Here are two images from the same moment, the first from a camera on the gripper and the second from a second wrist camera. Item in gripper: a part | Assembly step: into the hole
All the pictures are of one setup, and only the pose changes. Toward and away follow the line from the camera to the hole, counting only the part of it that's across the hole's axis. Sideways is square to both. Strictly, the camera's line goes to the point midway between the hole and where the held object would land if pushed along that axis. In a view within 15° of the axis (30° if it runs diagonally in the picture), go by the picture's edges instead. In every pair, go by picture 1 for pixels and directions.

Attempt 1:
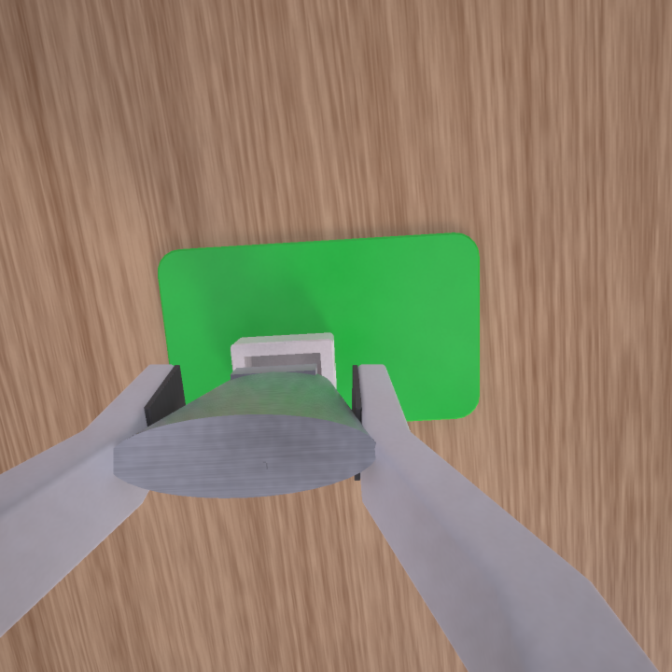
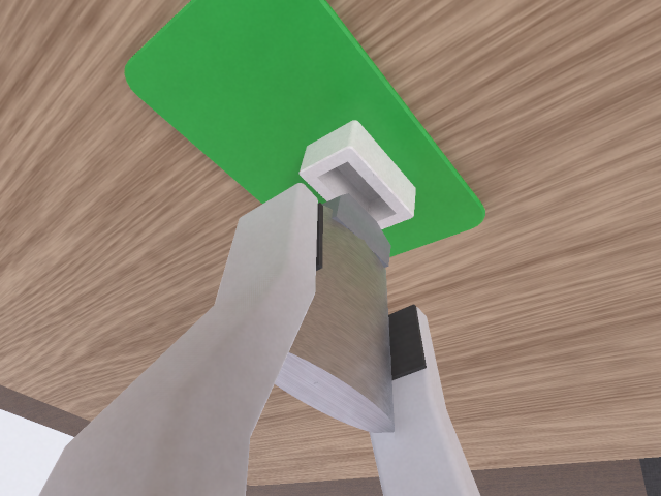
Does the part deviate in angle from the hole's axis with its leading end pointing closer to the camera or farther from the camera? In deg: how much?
0.0°
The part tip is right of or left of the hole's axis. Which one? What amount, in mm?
0 mm
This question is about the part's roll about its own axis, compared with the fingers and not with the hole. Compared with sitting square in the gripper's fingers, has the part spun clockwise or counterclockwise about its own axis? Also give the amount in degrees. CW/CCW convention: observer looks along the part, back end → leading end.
3.4° counterclockwise
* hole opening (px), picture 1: [283, 372]
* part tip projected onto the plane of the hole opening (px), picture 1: [283, 372]
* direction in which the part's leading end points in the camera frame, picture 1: [0.02, -0.18, 0.98]

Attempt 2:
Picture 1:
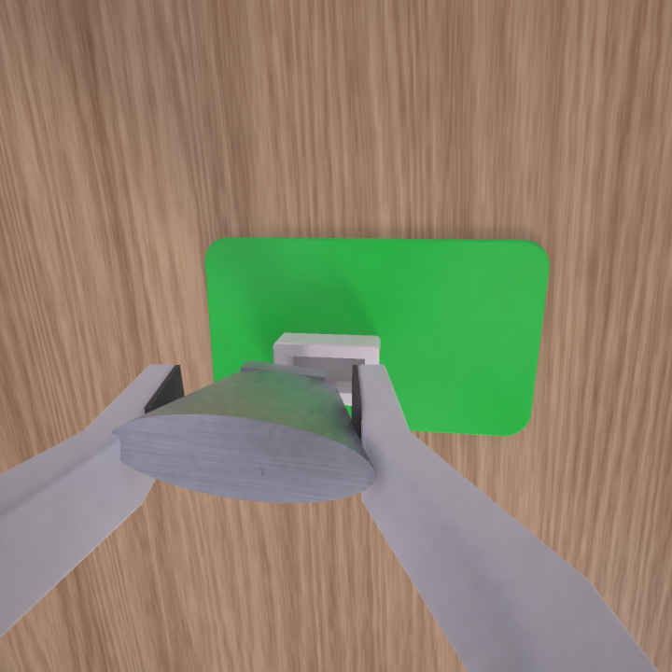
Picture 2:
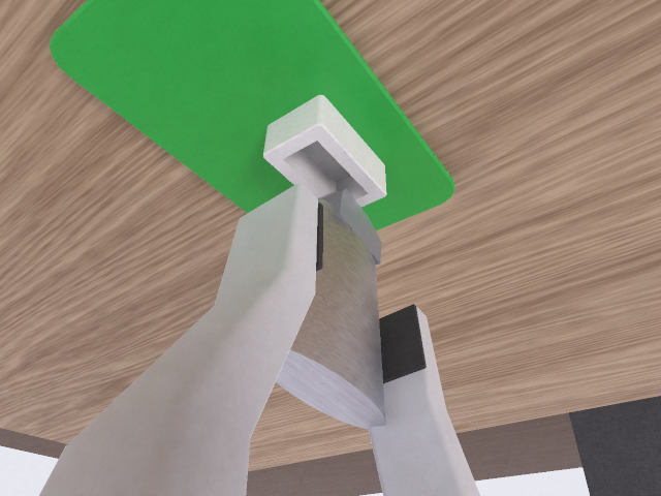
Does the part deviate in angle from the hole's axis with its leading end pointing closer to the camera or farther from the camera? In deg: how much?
5.1° farther
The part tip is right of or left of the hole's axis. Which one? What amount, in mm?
9 mm left
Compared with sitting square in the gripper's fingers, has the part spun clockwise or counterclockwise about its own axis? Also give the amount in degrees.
6.1° clockwise
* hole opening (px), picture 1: [325, 375]
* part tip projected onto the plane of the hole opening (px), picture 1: [291, 373]
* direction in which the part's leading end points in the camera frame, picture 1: [0.07, -0.20, 0.98]

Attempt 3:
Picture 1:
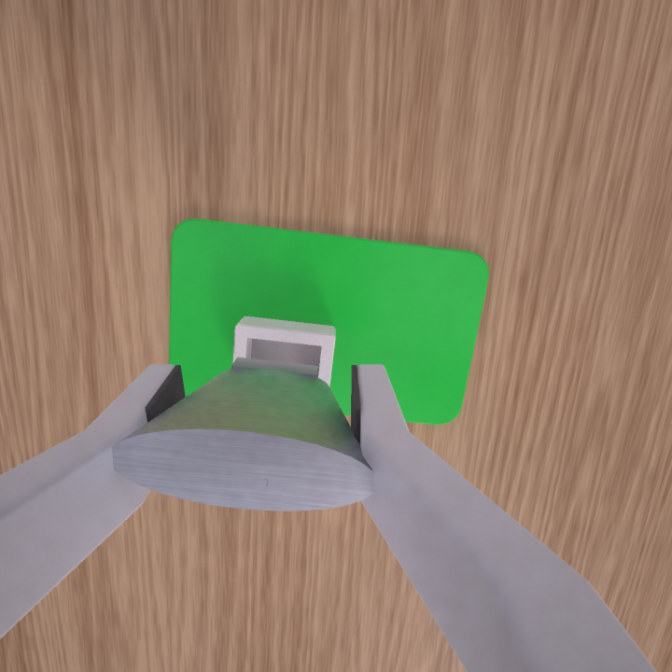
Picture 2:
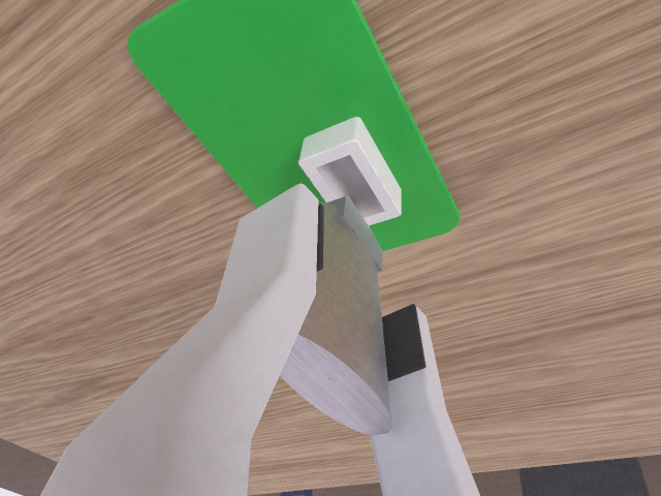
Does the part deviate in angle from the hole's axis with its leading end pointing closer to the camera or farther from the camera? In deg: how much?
0.0°
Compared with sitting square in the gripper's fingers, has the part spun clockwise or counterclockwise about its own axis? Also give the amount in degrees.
6.7° clockwise
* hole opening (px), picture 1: [283, 358]
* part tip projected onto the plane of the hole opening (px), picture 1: [283, 359]
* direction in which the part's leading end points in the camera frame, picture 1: [0.00, -0.27, 0.96]

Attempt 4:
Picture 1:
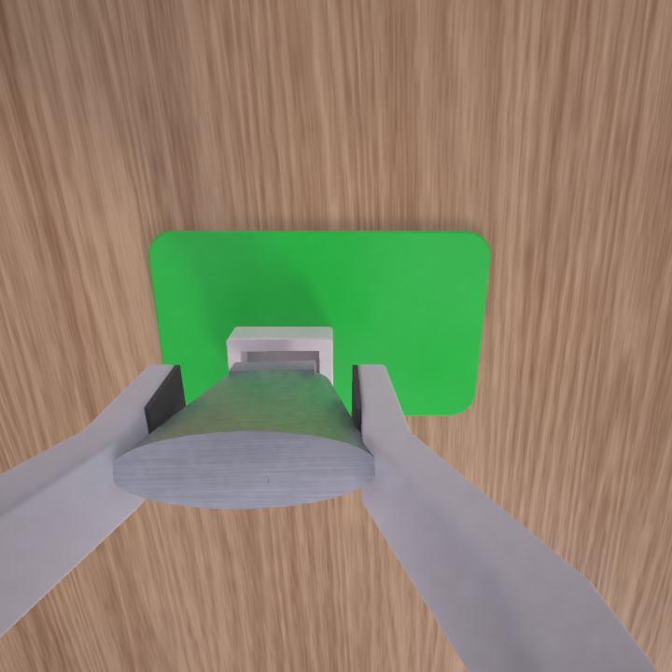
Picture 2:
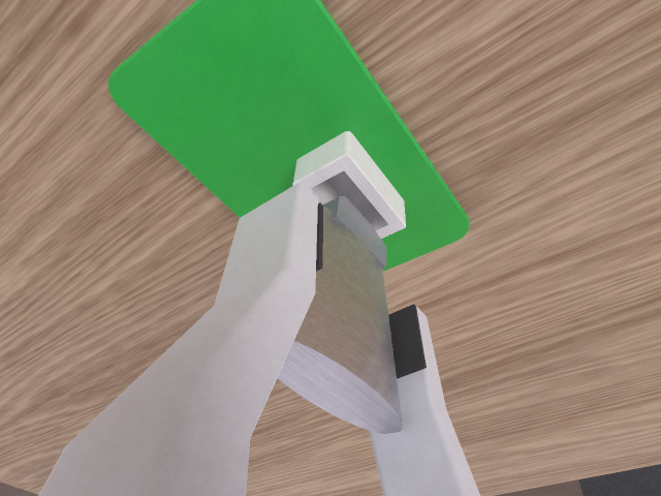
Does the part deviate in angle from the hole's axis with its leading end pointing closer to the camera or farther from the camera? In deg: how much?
3.1° farther
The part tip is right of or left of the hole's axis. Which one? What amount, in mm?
0 mm
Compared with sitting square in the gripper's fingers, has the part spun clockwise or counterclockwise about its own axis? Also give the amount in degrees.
1.5° counterclockwise
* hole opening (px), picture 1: [280, 368]
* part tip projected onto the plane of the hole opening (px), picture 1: [279, 367]
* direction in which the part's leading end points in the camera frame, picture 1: [0.00, -0.27, 0.96]

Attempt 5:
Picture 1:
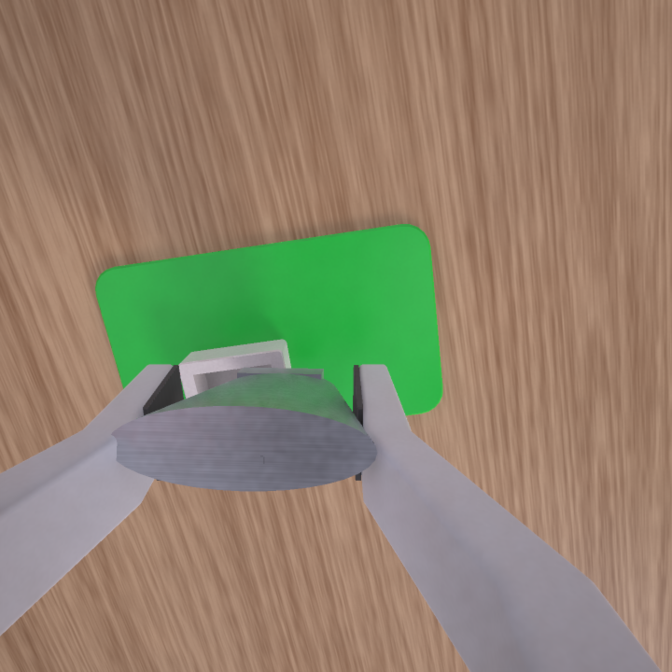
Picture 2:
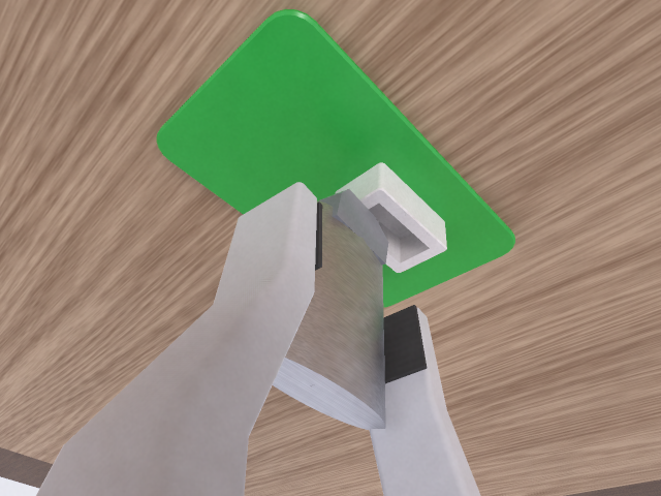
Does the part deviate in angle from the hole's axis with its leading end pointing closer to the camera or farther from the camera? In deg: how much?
6.0° farther
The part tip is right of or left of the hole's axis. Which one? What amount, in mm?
13 mm right
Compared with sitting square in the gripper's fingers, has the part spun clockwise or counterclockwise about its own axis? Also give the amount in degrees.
0.2° clockwise
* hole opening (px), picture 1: [235, 386]
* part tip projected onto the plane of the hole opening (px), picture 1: [287, 379]
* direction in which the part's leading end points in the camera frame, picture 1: [0.06, -0.14, 0.99]

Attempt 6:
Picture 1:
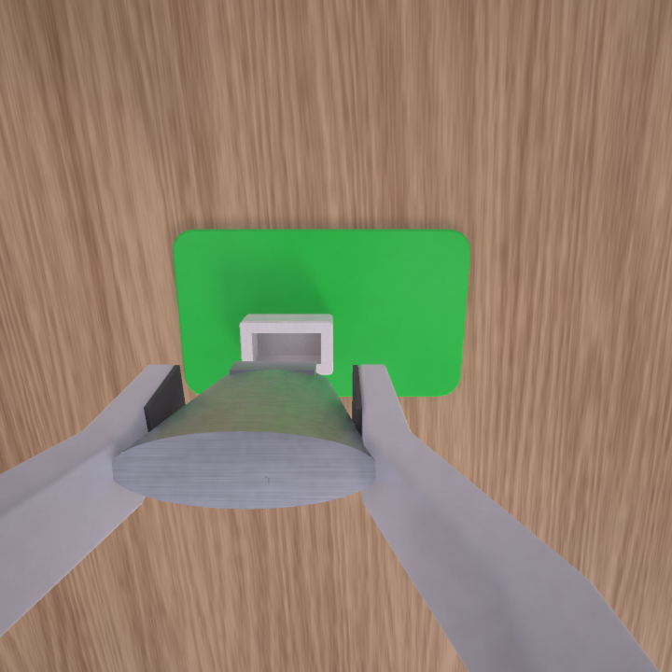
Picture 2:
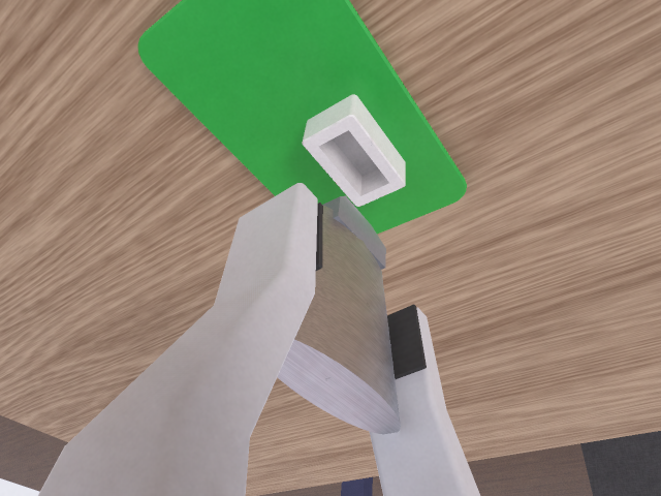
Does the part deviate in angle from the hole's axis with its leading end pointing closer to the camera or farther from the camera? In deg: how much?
0.0°
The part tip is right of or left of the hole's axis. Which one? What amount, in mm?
0 mm
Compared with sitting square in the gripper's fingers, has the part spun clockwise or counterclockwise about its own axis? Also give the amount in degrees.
0.0°
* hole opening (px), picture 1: [286, 348]
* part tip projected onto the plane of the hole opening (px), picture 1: [286, 348]
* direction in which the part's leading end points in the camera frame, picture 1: [0.00, -0.27, 0.96]
